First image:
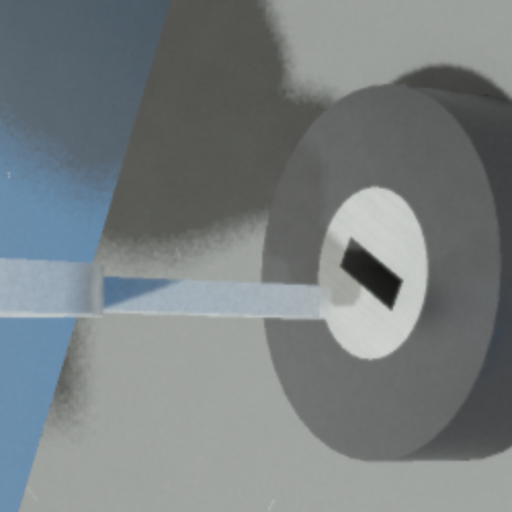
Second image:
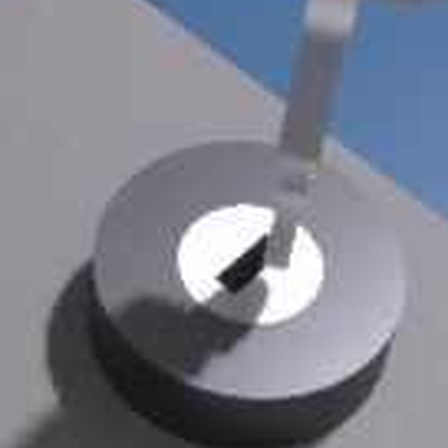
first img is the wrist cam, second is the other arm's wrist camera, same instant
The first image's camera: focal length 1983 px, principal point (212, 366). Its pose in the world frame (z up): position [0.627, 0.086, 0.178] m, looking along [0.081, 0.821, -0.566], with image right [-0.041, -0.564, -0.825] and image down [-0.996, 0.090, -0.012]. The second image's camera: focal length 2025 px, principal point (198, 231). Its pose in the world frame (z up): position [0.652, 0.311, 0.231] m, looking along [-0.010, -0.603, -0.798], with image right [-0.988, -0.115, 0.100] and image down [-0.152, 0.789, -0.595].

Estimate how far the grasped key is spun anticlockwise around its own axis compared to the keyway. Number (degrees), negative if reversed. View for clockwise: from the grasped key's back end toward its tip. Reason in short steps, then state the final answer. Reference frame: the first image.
Across its tip, its midline runs from (322, 318) to (322, 288)
Matched to the keyway, that would run from (317, 316) to (327, 289)
So it's rolled about 29° anticlockwise
So: +29

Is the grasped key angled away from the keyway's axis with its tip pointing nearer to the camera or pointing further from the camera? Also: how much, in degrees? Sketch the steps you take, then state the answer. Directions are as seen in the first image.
If it were straight, the grasped key would be seen about 52° from end-on
It's seen about 52° from end-on
Its back end leans 52 - 52 = 0°
So: 0°

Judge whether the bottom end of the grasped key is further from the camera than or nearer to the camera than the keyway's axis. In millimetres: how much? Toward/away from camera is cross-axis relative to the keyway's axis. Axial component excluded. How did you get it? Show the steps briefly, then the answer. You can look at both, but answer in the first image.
The first image: tip at (322, 303), keyway at (371, 273)
The second image: tip at (277, 260), keyway at (250, 263)
Let g be the gap along the axis, d the offset away from the first image's camera, and s the offset downward in the first image
s ≈ 2.4 mm
In the first image it looks 3.6 mm out along the axis: 0.78 g + 0.63 d - 0.01 s = 3.6
In the second image it looks 0.8 mm out along the axis: 0.59 g - 0.8 d - 0.07 s = 0.8
Solving: g = 3.5 mm, d = 1.4 mm
So: Further, 1.4 mm
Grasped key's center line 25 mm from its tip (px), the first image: (32, 292)
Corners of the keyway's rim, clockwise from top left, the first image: (350, 235), (404, 280), (392, 312), (339, 266)
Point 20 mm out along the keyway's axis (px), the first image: (149, 262)
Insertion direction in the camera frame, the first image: [0.82, 0.01, 0.57]
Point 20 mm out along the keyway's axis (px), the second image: (279, 122)
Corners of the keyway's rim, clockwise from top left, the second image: (212, 278), (265, 232), (287, 249), (234, 296)
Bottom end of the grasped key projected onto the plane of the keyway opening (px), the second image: (272, 282)
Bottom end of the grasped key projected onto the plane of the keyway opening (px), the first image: (358, 304)

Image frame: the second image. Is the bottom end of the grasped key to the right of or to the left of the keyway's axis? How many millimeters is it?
Right, 2.3 mm

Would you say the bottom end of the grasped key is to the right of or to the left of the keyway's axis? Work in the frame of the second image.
Right
